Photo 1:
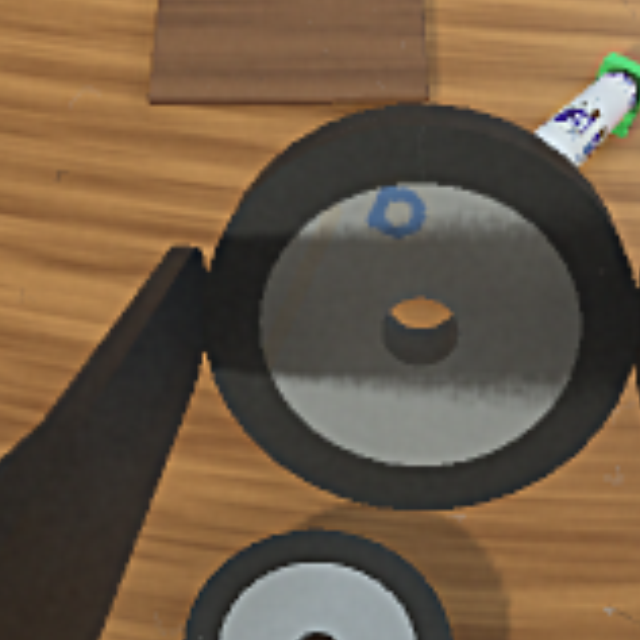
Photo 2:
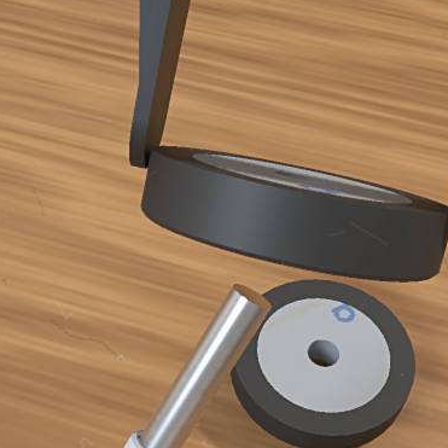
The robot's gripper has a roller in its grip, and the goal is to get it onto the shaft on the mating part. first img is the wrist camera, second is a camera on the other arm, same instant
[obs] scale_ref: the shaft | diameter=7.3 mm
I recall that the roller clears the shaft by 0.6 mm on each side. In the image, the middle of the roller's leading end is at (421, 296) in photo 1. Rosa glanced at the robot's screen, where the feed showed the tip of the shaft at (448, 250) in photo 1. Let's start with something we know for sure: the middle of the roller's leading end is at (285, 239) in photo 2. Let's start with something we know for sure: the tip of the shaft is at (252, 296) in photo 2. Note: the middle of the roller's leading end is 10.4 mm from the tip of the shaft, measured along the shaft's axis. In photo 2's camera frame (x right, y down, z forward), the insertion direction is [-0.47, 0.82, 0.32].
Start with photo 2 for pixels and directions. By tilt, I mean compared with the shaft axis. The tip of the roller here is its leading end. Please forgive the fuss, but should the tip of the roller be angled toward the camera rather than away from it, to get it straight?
No

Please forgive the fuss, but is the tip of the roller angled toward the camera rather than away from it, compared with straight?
Yes

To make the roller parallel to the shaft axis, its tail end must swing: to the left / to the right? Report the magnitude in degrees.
right, 18.6°

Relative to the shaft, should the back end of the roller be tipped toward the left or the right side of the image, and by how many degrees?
Toward the right side, 18.6 degrees
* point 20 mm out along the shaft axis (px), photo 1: (392, 300)
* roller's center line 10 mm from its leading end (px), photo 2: (299, 179)
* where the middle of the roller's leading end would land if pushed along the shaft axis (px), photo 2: (253, 291)

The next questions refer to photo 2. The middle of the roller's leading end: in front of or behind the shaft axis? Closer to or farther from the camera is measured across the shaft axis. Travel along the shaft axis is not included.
behind

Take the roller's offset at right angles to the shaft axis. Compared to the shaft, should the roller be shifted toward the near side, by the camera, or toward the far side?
Toward the near side, 2.7 mm.
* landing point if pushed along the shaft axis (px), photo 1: (448, 271)
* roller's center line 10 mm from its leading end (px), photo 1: (420, 331)

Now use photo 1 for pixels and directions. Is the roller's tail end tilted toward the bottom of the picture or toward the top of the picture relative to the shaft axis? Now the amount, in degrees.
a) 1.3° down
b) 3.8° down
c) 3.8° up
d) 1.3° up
b

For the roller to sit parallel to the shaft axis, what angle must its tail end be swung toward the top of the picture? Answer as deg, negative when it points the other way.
+3.8
